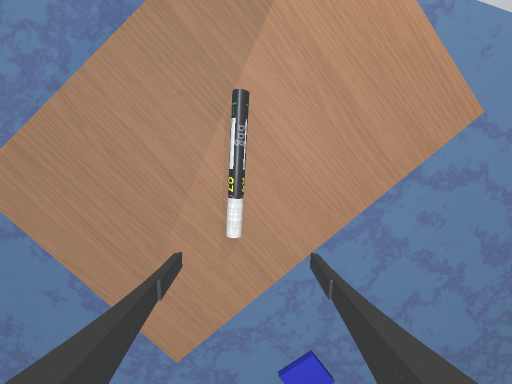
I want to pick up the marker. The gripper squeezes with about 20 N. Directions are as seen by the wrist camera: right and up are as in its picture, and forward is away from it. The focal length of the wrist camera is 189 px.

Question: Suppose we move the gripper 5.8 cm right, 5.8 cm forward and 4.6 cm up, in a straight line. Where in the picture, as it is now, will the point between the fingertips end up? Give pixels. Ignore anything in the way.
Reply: (311, 189)

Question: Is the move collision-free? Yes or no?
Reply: Yes

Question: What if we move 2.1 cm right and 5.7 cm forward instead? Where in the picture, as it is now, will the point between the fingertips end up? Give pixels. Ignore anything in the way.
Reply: (271, 238)

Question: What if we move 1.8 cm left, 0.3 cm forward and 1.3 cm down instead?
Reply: (220, 278)

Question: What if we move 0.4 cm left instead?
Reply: (241, 259)

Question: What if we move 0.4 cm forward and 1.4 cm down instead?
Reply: (247, 278)

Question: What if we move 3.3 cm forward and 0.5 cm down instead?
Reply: (248, 251)

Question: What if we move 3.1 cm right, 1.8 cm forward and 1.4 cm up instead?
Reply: (290, 231)

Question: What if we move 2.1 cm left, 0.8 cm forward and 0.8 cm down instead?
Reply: (217, 266)
